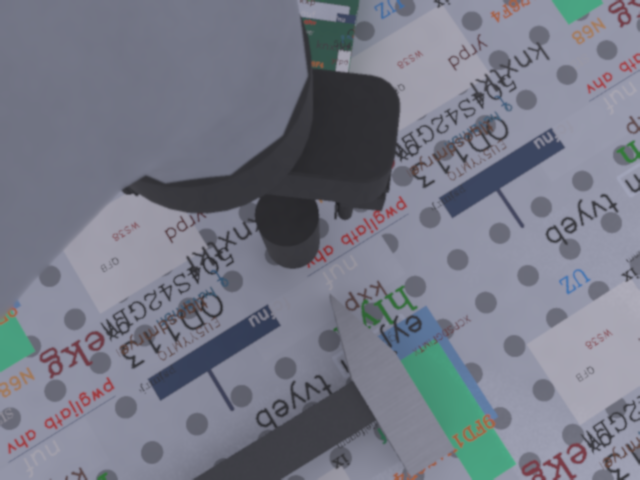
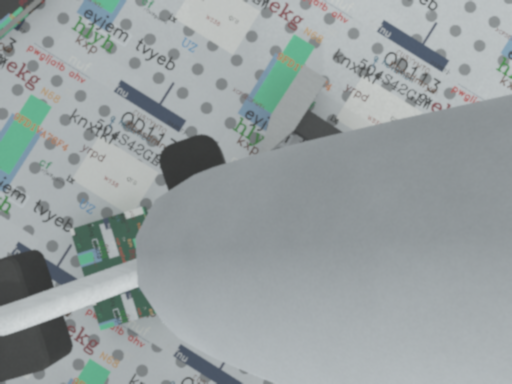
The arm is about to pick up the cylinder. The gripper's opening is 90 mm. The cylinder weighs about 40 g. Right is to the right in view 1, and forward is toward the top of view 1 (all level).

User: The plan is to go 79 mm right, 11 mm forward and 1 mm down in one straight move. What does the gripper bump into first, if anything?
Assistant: Nothing
